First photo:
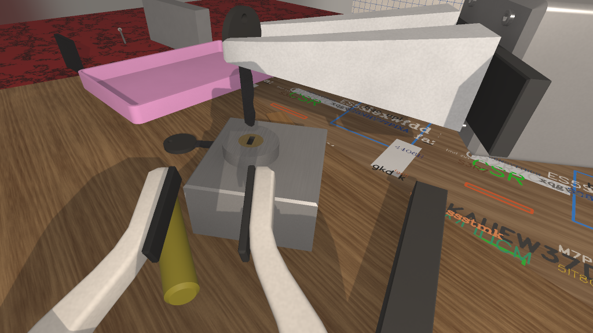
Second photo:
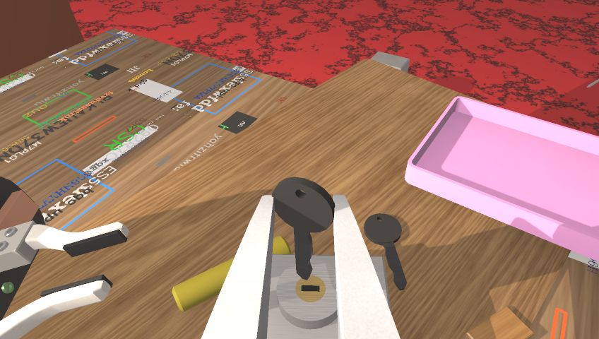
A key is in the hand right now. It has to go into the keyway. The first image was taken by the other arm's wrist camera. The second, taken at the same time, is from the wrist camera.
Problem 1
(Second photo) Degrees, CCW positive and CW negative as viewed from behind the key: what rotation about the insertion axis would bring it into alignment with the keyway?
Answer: 20°
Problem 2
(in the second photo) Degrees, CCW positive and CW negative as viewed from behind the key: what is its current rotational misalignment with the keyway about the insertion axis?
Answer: -20°
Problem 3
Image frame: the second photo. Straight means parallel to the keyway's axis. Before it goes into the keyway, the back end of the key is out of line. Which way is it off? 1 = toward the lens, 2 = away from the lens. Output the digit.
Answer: 2
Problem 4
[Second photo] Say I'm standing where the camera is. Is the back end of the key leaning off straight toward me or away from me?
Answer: Away
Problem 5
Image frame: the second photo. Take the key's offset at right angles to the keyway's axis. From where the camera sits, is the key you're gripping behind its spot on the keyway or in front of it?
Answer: In front
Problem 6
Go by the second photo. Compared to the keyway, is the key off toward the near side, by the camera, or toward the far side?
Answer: Toward the near side, 1.1 mm.
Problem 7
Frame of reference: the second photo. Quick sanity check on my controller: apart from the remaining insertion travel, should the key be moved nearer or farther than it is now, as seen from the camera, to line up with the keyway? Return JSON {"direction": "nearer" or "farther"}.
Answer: {"direction": "farther"}
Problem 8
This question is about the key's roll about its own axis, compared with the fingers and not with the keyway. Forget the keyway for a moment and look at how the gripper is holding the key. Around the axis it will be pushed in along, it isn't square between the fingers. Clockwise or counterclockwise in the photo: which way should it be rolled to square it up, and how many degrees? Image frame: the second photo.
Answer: counterclockwise, 21 degrees
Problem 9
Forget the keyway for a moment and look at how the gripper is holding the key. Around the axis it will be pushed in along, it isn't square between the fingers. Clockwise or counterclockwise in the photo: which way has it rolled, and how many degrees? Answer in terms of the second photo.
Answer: clockwise, 21 degrees
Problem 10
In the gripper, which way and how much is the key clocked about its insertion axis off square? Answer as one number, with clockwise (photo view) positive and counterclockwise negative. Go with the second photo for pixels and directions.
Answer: 21°
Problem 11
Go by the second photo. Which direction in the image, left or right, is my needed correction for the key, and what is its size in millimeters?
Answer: Right, 2.1 mm
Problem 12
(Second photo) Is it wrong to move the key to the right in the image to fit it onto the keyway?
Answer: No
